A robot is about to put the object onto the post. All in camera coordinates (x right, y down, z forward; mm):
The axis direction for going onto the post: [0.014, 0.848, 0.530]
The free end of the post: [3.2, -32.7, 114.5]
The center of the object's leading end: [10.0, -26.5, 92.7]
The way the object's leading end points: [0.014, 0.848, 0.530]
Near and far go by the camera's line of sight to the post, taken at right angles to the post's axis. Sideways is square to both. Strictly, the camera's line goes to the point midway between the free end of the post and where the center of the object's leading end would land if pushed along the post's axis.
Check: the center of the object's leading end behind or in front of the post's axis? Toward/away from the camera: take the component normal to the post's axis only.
in front
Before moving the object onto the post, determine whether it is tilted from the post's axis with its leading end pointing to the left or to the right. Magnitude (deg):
0°
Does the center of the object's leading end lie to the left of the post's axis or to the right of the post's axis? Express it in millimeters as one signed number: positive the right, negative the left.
8
